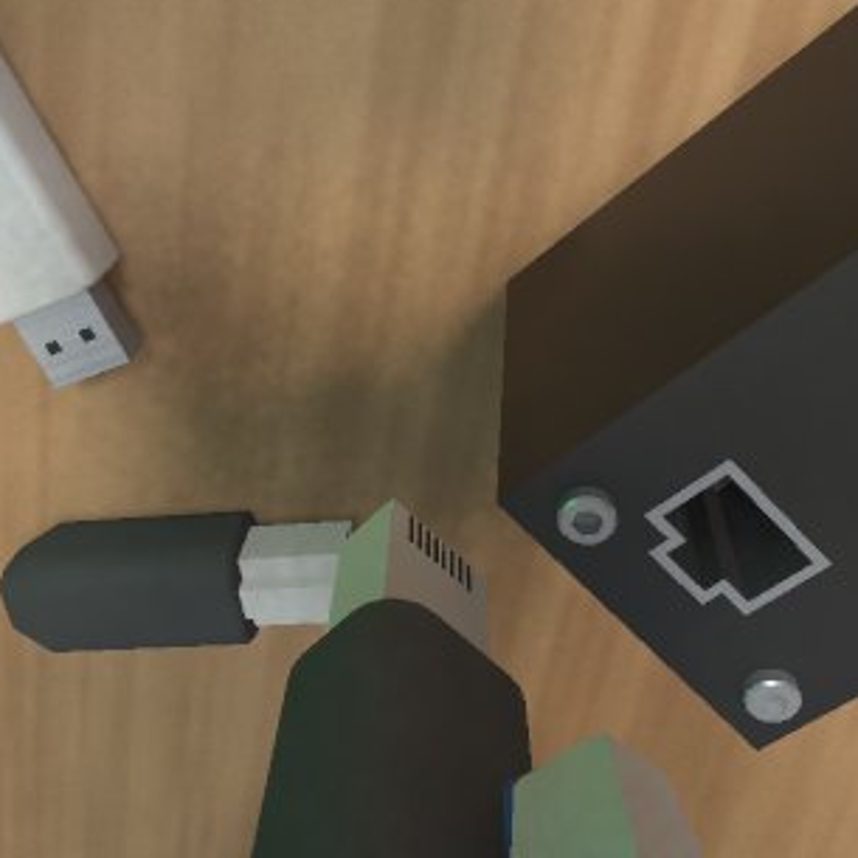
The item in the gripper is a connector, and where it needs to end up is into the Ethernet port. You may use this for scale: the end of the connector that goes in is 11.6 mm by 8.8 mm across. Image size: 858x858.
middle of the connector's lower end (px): [413, 559]
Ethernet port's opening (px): [738, 539]
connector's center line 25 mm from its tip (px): [401, 815]
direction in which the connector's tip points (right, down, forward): [0.00, -0.28, 0.96]
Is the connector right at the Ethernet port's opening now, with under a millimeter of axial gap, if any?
yes
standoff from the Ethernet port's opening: 0.5 mm
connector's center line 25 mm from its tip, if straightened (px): [370, 835]
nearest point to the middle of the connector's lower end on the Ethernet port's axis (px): [739, 543]
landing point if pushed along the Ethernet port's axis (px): [414, 555]
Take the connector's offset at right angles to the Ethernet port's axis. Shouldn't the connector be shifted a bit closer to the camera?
Yes
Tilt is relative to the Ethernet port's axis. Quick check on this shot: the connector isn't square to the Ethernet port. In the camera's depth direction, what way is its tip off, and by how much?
Away from the camera, 3.9°
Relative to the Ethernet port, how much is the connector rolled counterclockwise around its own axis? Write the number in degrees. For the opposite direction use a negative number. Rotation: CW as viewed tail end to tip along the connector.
2.0
